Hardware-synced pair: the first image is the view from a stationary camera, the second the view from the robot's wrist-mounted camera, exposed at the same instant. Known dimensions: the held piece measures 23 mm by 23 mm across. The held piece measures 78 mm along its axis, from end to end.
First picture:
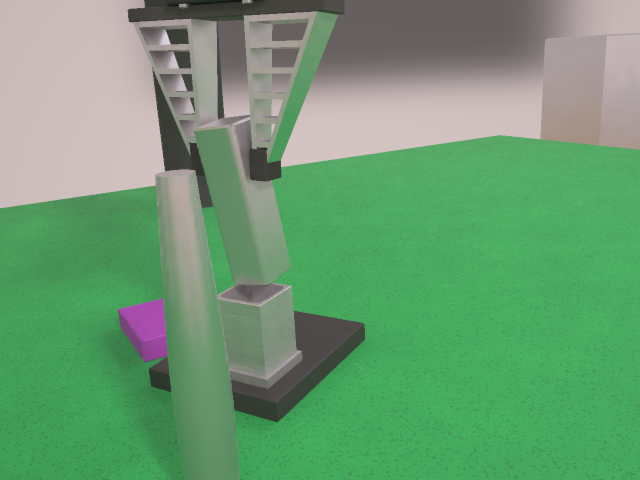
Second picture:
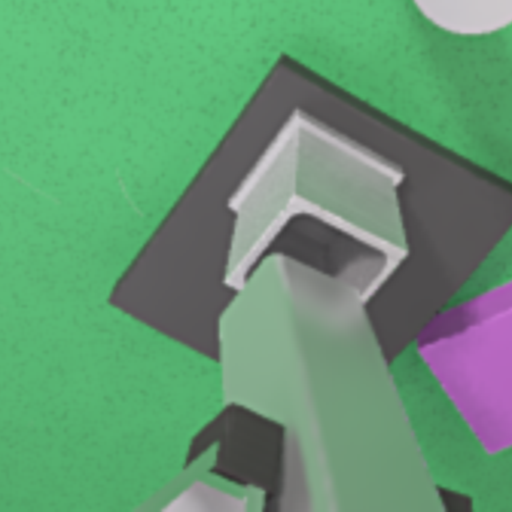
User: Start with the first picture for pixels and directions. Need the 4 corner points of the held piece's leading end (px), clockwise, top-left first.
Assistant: (233, 284), (257, 266), (291, 267), (268, 286)
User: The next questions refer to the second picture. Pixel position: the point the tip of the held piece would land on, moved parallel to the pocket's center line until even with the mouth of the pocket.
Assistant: (290, 294)
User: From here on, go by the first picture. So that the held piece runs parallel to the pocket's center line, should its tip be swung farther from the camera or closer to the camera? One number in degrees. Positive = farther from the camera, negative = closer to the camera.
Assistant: -2
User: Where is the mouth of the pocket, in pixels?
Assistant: (252, 291)
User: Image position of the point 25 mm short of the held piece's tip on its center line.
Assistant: (251, 229)
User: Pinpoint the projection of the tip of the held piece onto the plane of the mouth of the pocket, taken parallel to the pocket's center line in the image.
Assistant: (263, 285)
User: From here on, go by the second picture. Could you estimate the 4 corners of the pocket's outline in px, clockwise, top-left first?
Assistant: (297, 206), (394, 256), (331, 329), (237, 282)
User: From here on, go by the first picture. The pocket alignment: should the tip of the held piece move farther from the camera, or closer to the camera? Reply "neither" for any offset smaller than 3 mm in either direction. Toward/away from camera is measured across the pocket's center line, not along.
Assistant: closer
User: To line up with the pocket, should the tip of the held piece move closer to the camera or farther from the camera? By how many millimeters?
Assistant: 6.1 mm closer
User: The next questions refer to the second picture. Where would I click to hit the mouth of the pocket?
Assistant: (315, 271)
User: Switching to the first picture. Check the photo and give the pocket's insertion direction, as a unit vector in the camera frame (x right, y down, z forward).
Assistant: [0.05, 0.96, 0.28]
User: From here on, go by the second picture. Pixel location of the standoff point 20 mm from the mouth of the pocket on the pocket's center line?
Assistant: (314, 326)
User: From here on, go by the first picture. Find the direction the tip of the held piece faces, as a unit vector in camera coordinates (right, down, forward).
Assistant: [0.19, 0.92, 0.33]
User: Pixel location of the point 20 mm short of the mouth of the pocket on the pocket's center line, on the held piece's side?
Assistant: (248, 252)
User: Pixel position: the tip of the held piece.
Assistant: (262, 275)
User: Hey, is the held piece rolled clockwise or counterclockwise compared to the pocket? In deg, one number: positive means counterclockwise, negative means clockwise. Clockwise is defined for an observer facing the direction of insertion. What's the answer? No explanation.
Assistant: 0
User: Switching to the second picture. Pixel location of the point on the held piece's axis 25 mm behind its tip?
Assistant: (304, 378)
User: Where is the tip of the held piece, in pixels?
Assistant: (289, 308)
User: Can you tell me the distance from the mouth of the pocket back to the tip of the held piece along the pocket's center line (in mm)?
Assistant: 5.3
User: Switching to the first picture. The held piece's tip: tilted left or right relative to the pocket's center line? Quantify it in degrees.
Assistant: 8 degrees right
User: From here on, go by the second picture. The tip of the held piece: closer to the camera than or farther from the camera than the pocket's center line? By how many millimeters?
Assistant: 6.6 mm farther
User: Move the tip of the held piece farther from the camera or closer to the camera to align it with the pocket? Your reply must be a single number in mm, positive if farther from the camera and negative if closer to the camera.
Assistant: -6.6
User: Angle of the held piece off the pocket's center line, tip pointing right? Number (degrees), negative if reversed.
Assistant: -8
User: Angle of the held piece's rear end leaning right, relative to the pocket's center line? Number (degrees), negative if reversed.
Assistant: 8
